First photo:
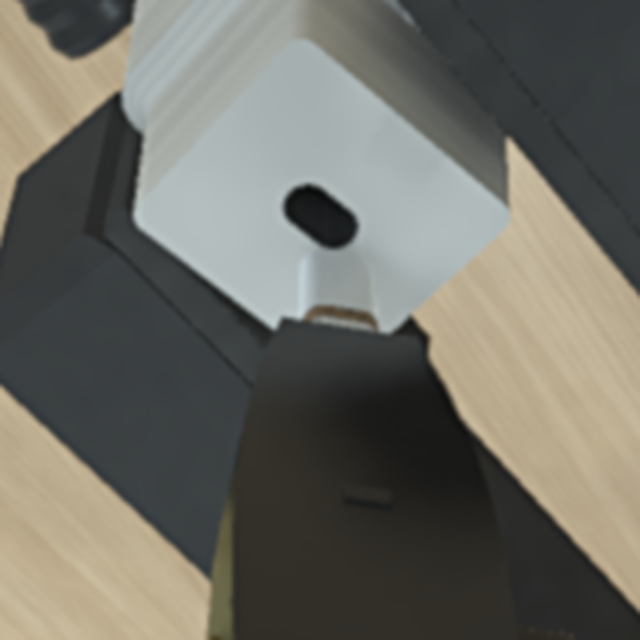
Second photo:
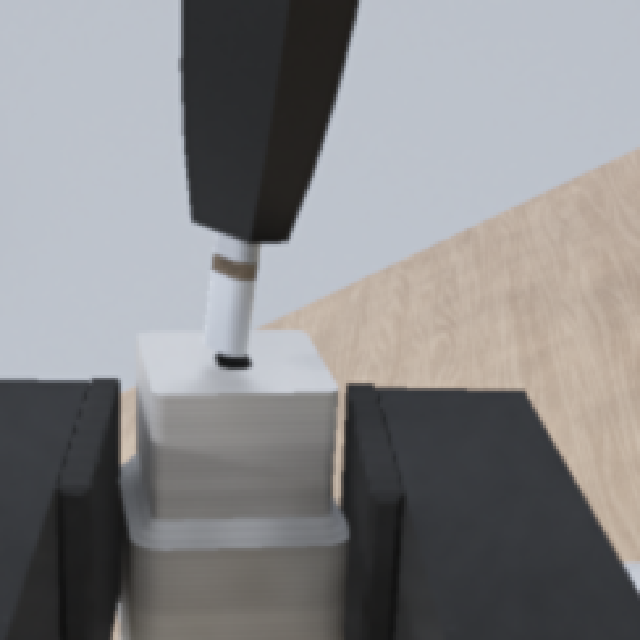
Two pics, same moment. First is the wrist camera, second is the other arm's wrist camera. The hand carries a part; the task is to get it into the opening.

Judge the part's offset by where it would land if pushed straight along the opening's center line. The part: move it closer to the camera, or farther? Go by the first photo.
Closer

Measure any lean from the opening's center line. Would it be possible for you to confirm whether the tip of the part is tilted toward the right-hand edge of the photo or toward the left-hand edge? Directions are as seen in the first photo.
It is tilted toward the left-hand edge.

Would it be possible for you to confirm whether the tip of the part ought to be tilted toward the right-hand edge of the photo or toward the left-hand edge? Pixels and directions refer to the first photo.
It ought to be tilted toward the right-hand edge.

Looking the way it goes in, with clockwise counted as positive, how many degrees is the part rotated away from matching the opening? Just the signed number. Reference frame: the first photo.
-30

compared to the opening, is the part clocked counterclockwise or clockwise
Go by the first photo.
counterclockwise

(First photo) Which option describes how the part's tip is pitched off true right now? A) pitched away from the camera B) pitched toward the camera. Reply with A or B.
A

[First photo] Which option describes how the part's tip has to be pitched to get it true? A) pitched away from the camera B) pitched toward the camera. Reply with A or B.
B

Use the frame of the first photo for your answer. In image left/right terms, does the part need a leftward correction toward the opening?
Yes

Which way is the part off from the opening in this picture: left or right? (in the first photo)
right
